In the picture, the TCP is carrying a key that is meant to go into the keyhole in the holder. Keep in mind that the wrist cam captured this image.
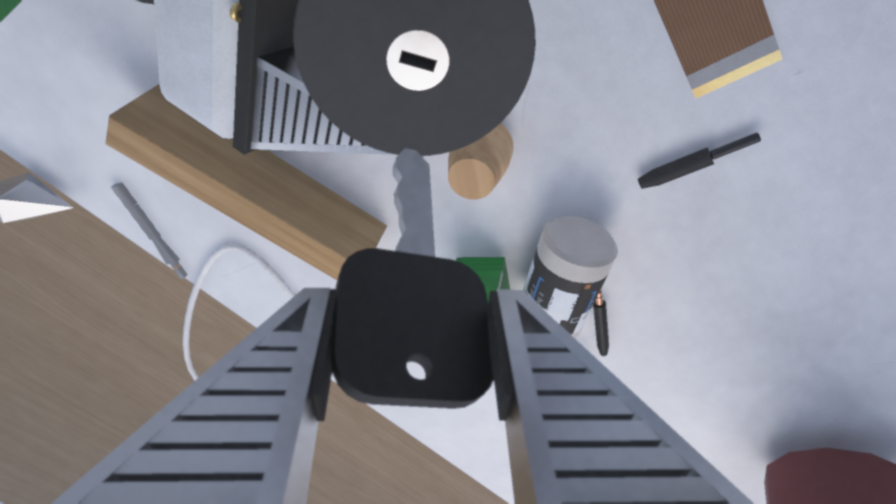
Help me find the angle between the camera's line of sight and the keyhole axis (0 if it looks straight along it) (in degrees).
25 degrees
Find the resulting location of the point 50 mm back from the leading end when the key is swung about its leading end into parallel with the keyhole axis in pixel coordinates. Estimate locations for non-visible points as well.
[406, 369]
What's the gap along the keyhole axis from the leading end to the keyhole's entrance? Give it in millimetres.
24.1 mm
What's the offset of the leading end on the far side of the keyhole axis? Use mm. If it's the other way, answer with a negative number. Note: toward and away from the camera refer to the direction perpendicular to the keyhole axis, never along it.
7.9
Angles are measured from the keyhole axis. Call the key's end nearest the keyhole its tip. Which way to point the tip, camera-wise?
Away from the camera.
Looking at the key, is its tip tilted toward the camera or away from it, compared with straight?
toward
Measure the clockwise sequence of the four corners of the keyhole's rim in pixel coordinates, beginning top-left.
[401, 49], [437, 60], [433, 72], [398, 62]
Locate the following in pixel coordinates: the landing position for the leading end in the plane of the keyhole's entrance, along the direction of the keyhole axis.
[409, 93]
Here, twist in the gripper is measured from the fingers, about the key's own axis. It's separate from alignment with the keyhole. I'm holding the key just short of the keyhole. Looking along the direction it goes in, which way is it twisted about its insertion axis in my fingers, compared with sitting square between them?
Clockwise
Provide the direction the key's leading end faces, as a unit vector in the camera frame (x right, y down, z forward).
[-0.06, -0.83, 0.56]
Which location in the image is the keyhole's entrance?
[417, 61]
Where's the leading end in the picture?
[408, 153]
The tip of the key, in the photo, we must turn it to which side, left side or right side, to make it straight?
right
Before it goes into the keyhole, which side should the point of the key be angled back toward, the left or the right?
It should be angled back toward the right.
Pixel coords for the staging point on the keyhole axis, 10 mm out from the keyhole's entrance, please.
[418, 83]
